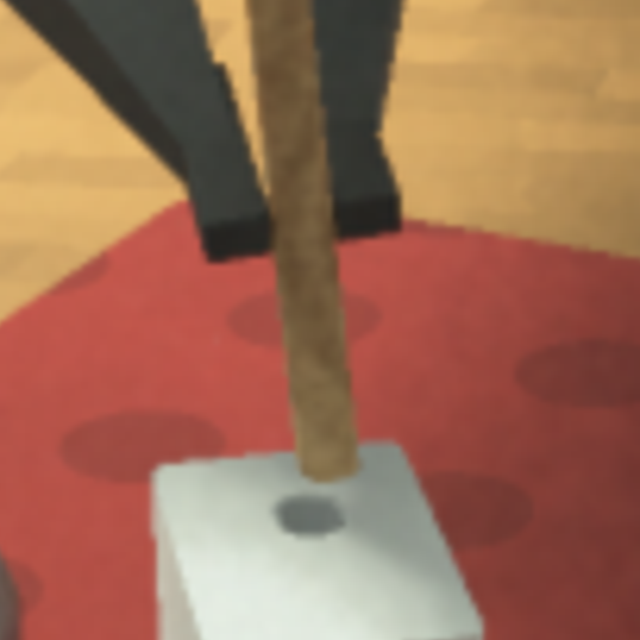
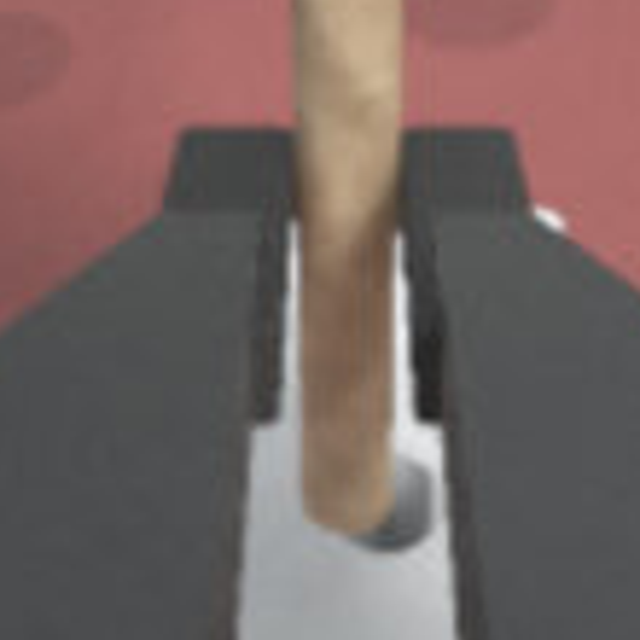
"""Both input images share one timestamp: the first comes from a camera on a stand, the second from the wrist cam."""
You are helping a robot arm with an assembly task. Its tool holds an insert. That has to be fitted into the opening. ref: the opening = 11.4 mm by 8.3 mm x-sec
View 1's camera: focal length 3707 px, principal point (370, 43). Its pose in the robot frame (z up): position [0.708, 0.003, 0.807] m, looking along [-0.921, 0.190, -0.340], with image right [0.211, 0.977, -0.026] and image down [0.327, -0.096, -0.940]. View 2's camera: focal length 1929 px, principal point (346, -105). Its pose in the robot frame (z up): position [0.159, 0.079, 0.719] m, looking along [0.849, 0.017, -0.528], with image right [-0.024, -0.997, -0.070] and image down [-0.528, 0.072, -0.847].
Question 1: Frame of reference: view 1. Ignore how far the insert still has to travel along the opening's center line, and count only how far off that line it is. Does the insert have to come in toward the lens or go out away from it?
in
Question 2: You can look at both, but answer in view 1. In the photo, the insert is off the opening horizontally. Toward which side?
The right side
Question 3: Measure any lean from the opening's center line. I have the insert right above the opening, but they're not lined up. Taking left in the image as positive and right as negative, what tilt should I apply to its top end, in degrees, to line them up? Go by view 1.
-4°
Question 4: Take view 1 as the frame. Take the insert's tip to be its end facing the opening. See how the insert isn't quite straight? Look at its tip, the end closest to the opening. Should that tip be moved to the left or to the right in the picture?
Left
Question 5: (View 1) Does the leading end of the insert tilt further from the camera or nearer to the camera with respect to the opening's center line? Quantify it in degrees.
0°
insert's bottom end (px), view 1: (328, 463)
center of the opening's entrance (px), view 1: (310, 514)
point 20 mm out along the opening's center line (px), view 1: (305, 376)
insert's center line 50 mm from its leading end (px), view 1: (289, 112)
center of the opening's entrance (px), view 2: (386, 496)
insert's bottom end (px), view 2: (346, 482)
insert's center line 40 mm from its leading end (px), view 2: (346, 118)
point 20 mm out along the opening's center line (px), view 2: (372, 333)
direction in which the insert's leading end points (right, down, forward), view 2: [0.00, 0.85, 0.53]
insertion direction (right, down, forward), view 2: [0.07, 0.85, 0.53]
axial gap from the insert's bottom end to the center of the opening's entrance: 5.6 mm
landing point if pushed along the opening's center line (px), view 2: (351, 526)
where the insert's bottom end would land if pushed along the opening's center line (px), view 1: (329, 501)
